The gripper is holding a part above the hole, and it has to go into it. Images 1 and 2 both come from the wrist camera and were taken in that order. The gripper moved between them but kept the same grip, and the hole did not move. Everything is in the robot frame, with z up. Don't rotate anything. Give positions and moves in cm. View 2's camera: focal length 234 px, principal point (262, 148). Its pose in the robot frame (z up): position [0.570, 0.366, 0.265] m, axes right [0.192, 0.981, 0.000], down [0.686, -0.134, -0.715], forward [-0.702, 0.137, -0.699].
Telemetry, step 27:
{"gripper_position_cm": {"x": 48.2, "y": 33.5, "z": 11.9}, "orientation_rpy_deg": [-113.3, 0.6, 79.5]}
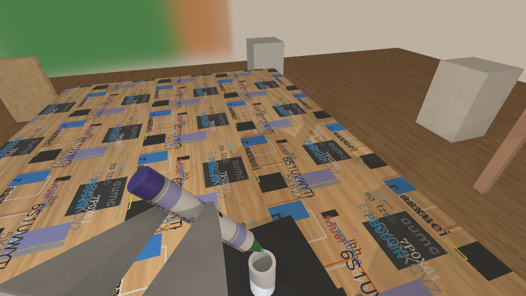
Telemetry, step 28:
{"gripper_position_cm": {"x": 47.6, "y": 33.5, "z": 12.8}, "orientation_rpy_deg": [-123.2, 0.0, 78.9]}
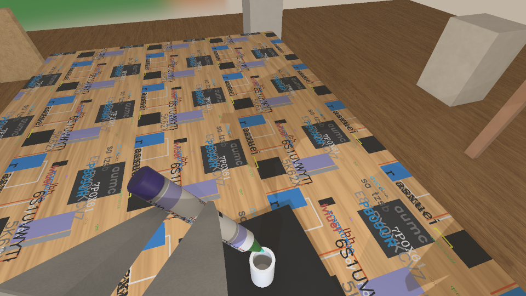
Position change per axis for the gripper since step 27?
{"x": -0.6, "y": 0.0, "z": 0.9}
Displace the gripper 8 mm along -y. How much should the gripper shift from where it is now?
{"x": 0.0, "y": -0.8, "z": 0.0}
